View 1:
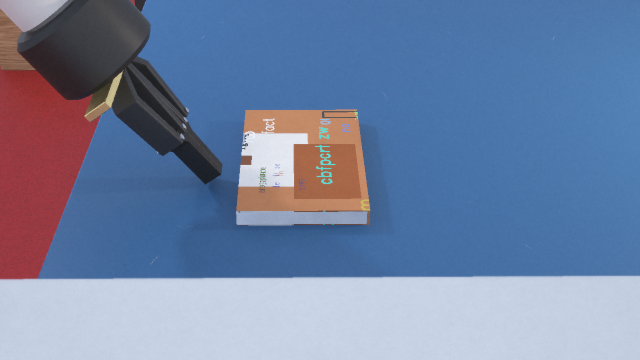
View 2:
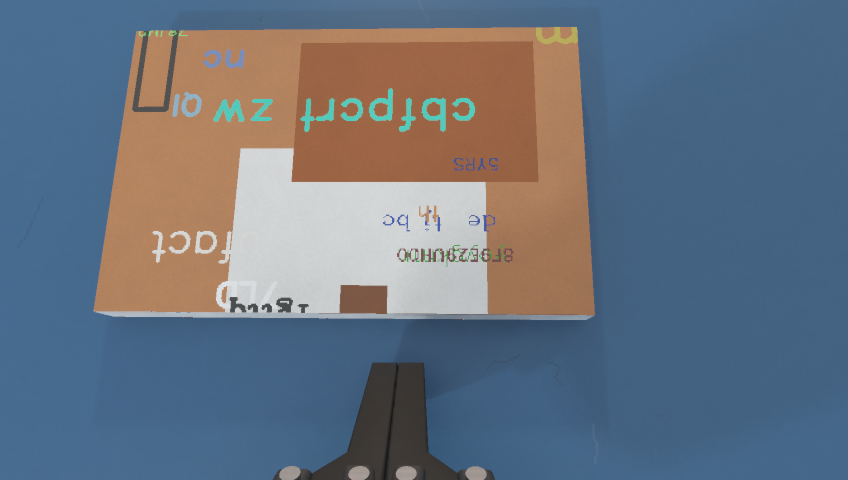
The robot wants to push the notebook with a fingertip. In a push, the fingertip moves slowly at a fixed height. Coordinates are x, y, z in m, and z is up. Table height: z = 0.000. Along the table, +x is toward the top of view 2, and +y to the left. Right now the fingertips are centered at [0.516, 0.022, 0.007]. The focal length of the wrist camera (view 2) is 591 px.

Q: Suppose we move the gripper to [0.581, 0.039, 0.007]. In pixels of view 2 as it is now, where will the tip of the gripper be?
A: [349, 181]

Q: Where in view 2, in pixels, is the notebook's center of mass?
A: [350, 169]

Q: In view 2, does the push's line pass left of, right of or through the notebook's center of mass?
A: Through it

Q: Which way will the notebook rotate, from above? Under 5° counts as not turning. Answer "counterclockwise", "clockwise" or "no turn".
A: no turn
